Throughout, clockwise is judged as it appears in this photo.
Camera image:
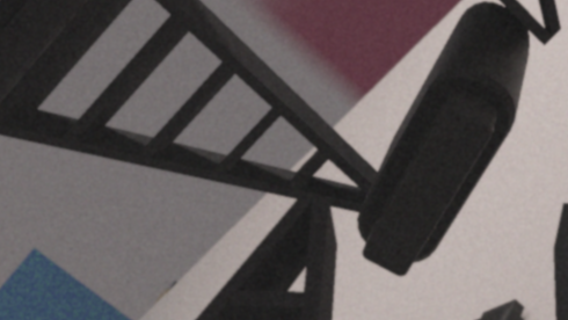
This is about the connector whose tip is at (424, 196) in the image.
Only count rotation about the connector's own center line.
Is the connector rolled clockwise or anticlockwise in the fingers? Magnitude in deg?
anticlockwise, 16°

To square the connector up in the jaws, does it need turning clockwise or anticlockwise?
clockwise

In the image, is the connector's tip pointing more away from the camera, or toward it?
toward
